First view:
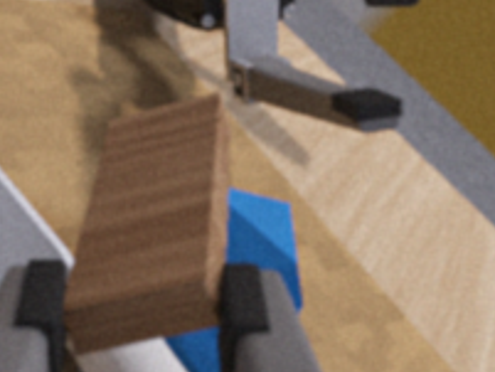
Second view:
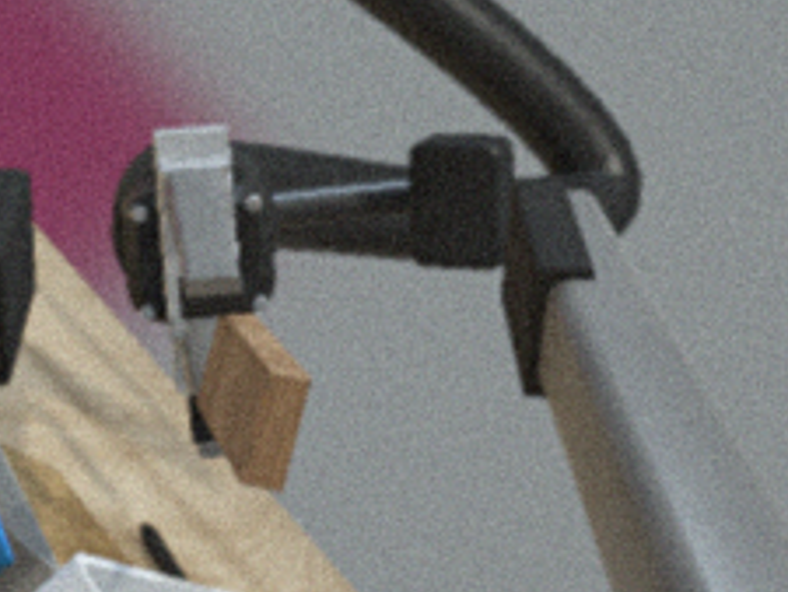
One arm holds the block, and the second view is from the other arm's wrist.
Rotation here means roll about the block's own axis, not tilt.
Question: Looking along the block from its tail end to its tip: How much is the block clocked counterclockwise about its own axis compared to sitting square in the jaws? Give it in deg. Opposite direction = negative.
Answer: +19

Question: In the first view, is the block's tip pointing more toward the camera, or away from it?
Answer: Away

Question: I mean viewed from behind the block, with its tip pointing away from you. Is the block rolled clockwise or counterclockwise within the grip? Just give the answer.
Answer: Counterclockwise

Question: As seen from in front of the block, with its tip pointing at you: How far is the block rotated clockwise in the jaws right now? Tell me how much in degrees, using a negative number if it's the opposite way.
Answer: +19
